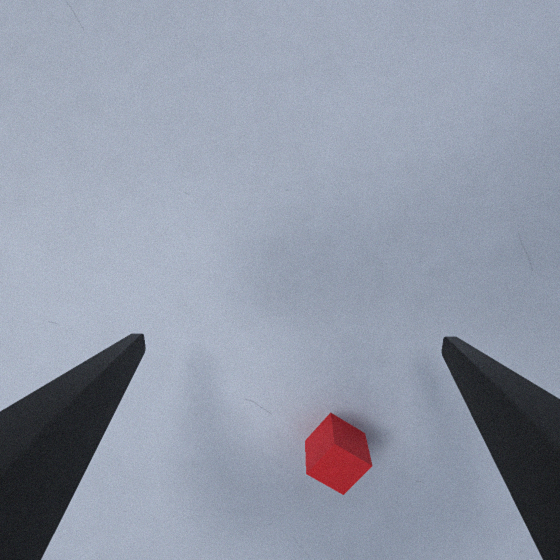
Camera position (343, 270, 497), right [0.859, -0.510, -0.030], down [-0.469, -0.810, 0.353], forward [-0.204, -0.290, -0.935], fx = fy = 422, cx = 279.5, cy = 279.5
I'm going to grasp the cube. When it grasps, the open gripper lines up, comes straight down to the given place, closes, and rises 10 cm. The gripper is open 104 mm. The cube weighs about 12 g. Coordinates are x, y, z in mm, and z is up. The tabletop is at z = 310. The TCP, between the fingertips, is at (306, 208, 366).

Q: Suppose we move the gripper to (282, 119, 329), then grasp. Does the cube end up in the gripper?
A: Yes.
